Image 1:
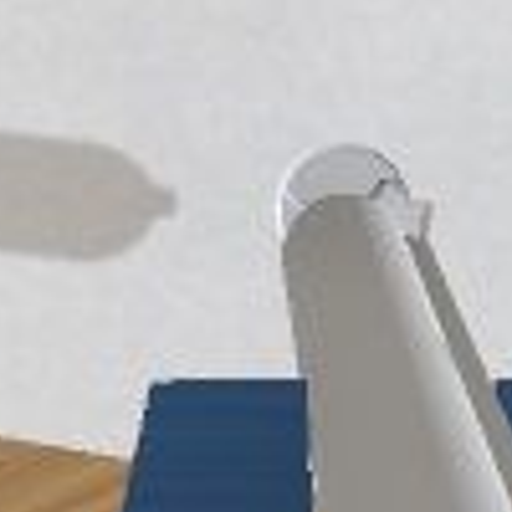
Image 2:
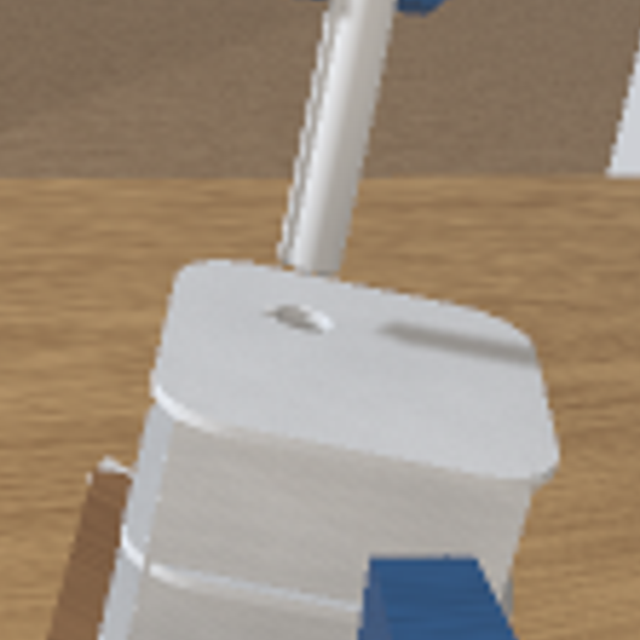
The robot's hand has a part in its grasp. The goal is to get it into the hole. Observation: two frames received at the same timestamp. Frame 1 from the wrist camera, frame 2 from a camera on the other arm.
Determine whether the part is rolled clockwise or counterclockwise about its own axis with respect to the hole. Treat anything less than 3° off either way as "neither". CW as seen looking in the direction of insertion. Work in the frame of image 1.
counterclockwise
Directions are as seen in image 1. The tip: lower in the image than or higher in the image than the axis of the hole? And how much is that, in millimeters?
lower, 1 mm
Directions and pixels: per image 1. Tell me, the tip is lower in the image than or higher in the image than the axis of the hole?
lower
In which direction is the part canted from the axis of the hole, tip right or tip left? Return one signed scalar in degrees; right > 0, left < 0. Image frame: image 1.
-1
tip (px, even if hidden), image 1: (343, 254)
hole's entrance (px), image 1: (343, 211)
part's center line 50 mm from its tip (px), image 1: (407, 490)
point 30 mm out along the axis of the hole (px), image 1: (366, 316)
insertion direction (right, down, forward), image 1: [0.01, -0.06, 1.00]
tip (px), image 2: (313, 266)
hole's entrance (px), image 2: (302, 318)
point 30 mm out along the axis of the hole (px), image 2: (350, 101)
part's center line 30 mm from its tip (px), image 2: (358, 46)
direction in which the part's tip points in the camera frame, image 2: [-0.14, 0.92, 0.35]
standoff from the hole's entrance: 7 mm
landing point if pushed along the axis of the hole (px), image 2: (302, 314)
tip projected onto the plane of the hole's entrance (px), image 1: (339, 232)
